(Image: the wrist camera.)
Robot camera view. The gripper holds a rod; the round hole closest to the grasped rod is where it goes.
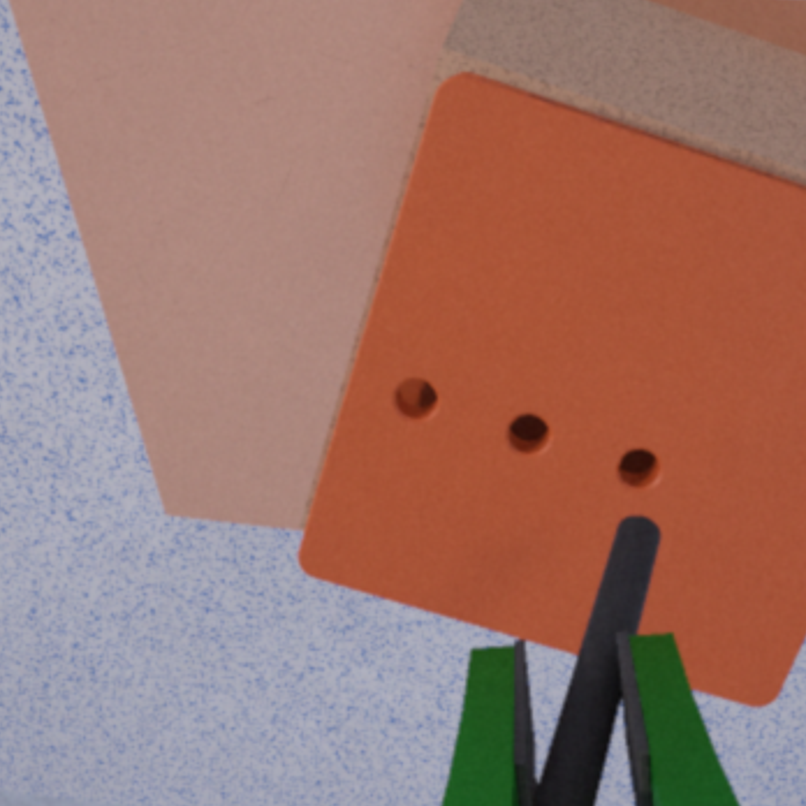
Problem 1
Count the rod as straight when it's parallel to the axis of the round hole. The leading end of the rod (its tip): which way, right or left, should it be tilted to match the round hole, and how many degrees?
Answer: Left, 18°
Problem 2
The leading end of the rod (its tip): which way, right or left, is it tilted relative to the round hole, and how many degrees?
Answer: Right, 18°
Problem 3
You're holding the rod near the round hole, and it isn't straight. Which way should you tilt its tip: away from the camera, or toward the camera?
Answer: away
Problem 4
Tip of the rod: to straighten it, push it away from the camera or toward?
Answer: Away
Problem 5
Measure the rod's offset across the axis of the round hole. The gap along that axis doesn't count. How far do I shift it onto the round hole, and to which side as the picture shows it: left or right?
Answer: 3 mm to the right
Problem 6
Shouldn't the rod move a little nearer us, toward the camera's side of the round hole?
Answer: No
